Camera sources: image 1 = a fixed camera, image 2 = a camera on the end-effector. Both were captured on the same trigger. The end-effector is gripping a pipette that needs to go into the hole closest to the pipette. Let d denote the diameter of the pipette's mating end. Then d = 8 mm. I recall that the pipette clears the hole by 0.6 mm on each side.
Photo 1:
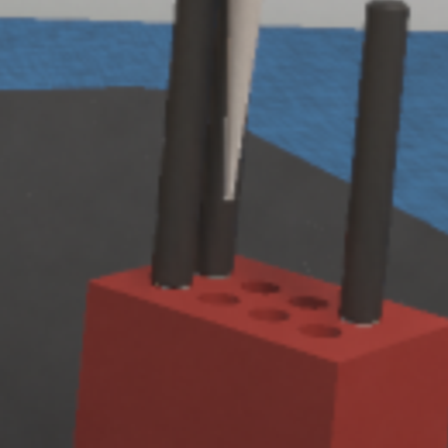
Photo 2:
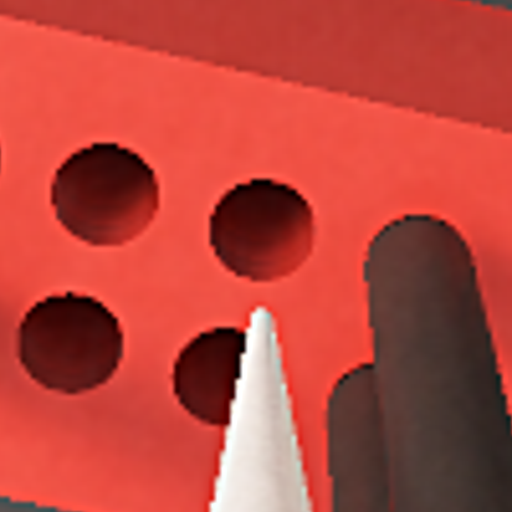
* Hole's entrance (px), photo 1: (219, 299)
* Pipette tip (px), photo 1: (228, 199)
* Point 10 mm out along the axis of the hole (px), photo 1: (223, 252)
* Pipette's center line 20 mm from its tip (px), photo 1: (236, 106)
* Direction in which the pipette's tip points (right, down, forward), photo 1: [-0.09, 1.00, 0.01]
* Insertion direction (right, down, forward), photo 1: [-0.09, 1.00, 0.01]
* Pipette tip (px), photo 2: (261, 319)
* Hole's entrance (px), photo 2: (262, 230)
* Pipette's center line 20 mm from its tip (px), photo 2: (261, 421)
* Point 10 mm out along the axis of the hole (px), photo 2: (262, 269)
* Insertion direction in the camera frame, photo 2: [-0.04, -0.23, 0.97]
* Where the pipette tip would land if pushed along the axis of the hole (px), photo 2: (262, 230)
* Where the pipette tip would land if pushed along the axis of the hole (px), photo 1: (219, 299)
